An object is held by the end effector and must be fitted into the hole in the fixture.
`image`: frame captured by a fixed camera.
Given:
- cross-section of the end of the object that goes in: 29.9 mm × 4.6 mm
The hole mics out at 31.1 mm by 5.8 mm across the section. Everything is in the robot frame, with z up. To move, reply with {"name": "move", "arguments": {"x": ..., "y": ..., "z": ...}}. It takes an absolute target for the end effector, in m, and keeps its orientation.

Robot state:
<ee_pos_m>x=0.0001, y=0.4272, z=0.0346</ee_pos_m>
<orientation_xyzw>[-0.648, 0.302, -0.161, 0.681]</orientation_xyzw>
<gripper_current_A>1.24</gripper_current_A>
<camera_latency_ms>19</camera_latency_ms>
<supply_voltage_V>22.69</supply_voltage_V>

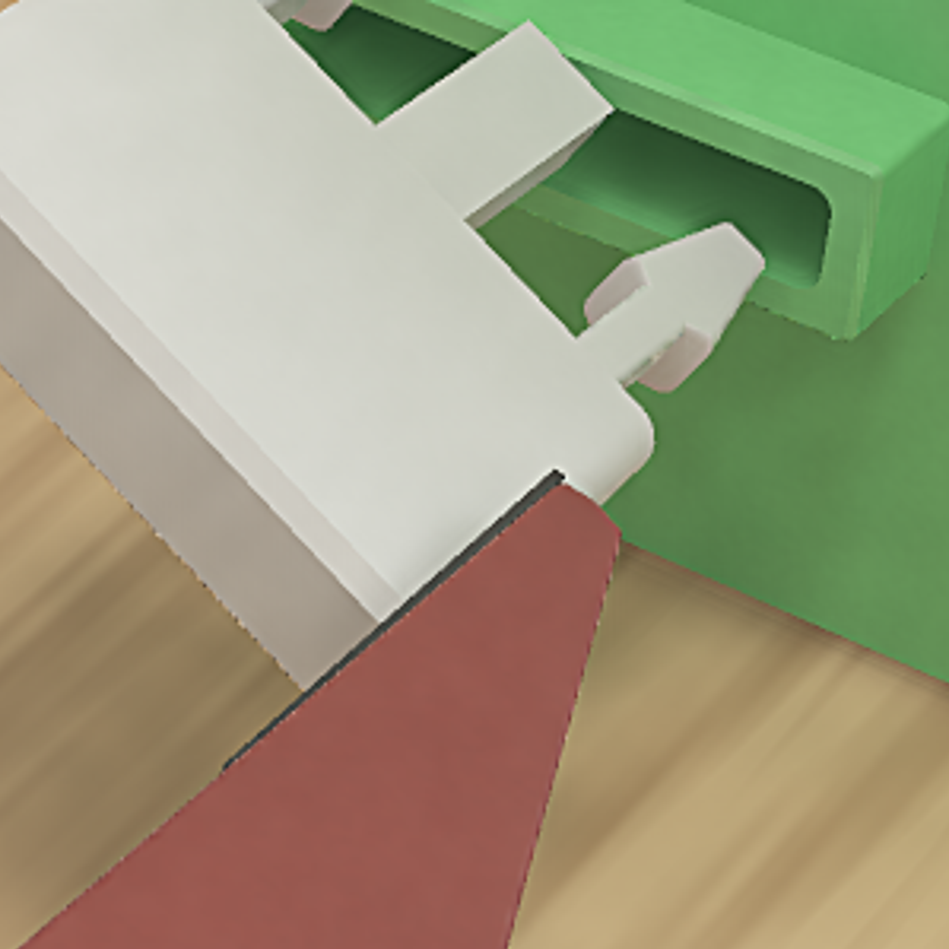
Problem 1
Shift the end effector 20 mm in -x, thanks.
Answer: {"name": "move", "arguments": {"x": -0.0199, "y": 0.4272, "z": 0.0346}}
